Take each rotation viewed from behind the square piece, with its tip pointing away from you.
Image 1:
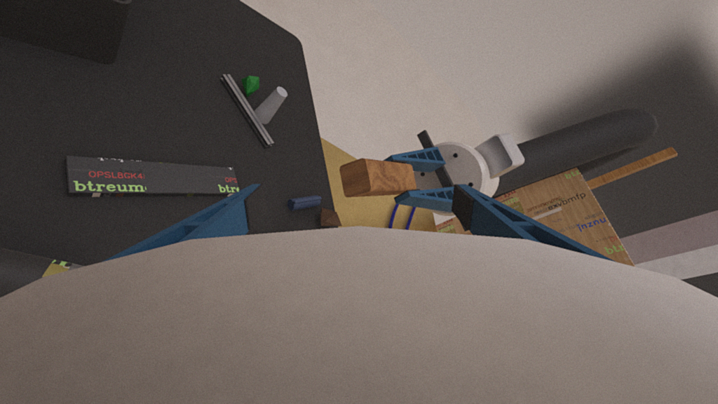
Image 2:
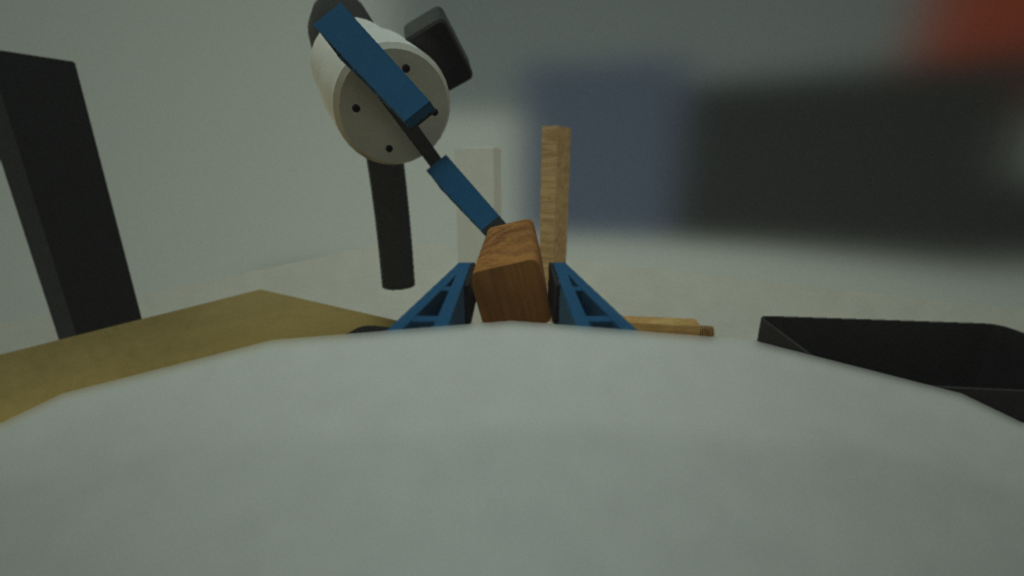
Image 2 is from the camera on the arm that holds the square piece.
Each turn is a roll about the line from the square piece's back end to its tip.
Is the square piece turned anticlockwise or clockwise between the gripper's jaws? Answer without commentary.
Anticlockwise
